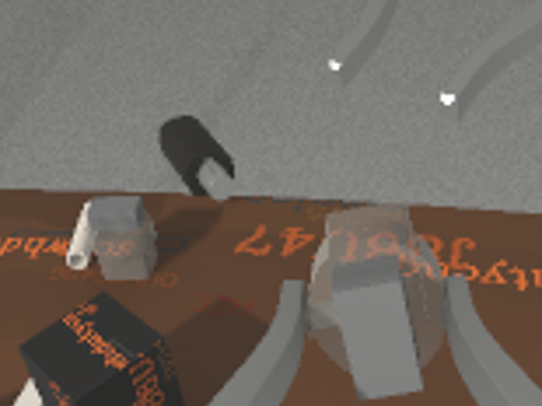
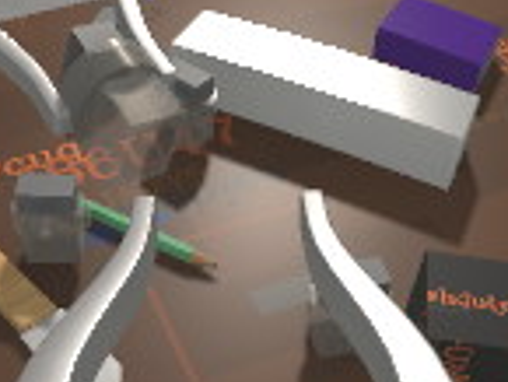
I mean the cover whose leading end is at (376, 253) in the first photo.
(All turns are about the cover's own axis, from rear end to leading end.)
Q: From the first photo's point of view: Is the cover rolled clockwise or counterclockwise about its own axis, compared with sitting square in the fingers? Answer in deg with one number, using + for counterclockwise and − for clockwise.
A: 10
